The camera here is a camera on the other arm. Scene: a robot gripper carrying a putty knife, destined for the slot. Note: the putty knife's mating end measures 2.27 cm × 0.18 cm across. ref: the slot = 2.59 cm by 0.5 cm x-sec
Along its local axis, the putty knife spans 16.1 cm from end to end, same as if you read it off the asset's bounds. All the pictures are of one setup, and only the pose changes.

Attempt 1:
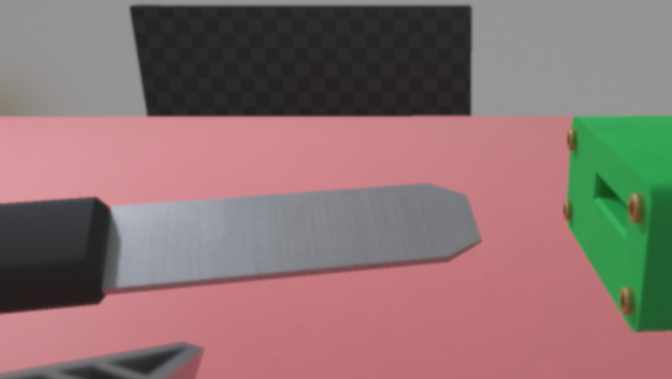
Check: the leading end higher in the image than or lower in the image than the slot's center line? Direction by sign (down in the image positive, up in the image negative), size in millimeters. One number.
+2.5
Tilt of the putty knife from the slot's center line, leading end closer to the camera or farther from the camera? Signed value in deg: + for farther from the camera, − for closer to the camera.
+9
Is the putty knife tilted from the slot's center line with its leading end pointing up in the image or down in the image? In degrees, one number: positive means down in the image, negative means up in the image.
-4
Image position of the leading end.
(473, 217)
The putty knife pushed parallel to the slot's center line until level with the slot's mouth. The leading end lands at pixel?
(608, 215)
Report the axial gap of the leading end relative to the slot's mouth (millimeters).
29.2

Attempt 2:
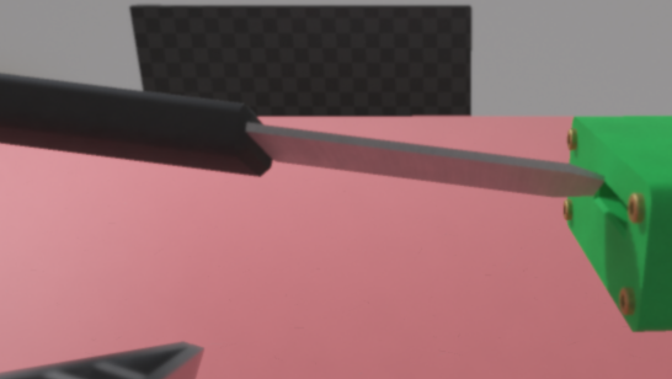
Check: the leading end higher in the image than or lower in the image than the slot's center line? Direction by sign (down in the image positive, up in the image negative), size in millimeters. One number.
-3.7
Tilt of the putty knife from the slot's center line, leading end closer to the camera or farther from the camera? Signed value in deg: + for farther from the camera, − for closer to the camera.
-6
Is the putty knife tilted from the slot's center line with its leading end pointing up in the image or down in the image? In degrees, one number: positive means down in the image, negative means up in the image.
+8
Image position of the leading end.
(598, 186)
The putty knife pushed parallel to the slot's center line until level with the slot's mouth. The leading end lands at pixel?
(611, 186)
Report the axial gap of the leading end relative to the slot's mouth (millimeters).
2.6

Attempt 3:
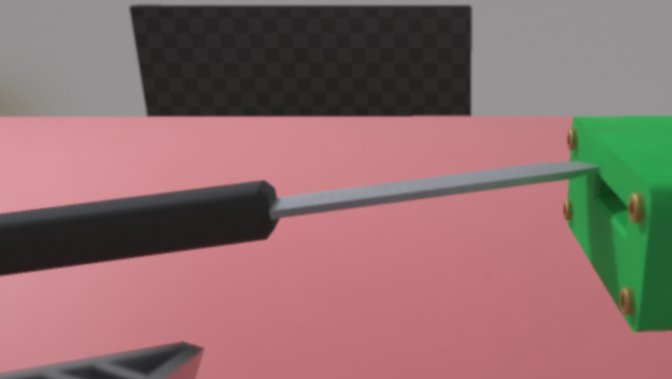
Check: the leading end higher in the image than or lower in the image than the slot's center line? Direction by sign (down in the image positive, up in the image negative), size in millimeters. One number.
-8.4
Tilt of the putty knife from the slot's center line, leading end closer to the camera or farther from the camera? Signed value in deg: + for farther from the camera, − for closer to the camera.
+5
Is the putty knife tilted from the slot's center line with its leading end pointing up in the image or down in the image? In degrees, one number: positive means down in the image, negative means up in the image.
-7
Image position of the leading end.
(588, 166)
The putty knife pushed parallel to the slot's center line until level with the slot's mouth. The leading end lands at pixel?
(592, 166)
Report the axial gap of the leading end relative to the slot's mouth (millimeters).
0.8

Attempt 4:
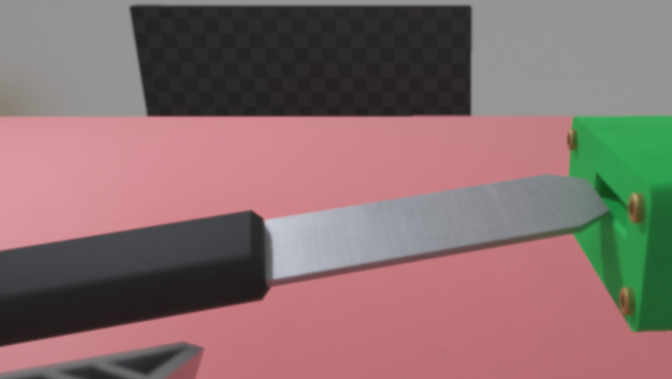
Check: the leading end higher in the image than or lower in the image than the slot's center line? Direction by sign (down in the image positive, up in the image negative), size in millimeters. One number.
-1.7
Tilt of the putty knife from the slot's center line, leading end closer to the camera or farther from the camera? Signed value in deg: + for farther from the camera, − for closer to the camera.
+5
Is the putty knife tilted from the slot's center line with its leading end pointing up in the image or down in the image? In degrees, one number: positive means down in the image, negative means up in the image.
-8
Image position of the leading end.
(597, 195)
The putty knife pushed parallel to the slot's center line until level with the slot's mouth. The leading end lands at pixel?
(603, 195)
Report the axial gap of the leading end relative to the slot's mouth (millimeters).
1.3

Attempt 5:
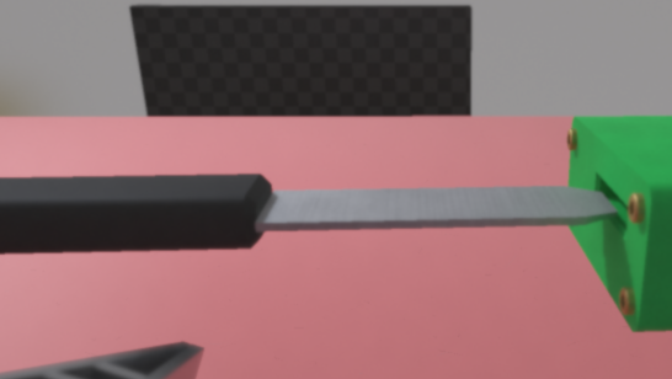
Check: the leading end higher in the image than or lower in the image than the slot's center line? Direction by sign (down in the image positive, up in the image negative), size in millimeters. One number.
0.0
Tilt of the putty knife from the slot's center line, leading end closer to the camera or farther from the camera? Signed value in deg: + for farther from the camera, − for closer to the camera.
0
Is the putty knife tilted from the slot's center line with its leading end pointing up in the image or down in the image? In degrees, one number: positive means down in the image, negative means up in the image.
0
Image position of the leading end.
(609, 203)
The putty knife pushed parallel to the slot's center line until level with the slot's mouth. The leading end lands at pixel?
(609, 203)
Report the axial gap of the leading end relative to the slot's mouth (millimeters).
0.1
